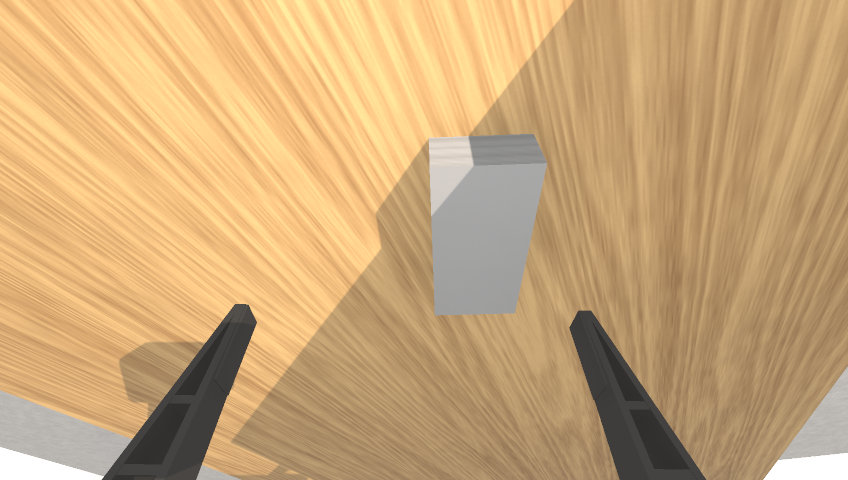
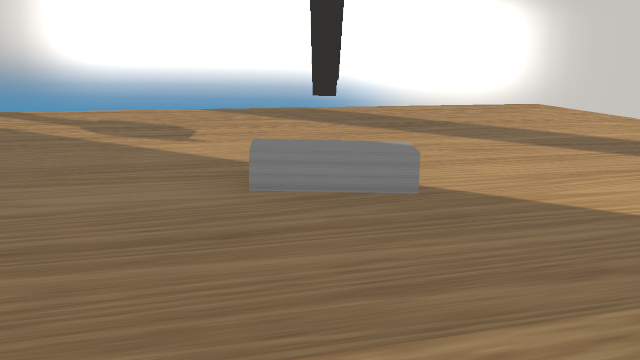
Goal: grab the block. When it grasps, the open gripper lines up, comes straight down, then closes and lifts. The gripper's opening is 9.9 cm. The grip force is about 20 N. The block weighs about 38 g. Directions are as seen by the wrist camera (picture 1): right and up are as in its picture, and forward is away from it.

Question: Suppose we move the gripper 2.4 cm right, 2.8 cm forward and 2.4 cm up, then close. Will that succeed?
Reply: Yes.
